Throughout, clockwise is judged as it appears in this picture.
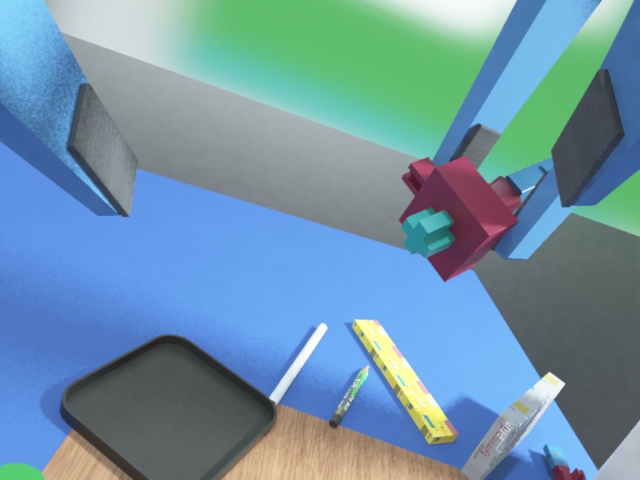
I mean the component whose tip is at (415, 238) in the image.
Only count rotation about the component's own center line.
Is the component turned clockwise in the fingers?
Yes
